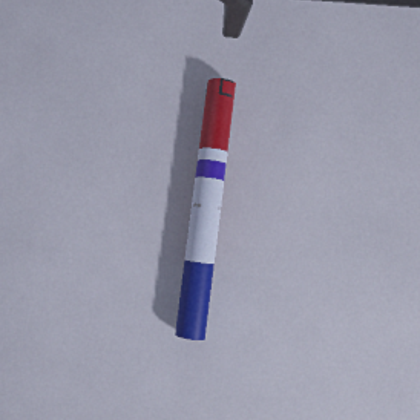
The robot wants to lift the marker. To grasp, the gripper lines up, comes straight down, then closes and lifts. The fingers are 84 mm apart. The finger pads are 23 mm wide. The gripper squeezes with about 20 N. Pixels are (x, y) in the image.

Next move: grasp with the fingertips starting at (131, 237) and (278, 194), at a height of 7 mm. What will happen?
It's held firmly, and lifts cleanly.
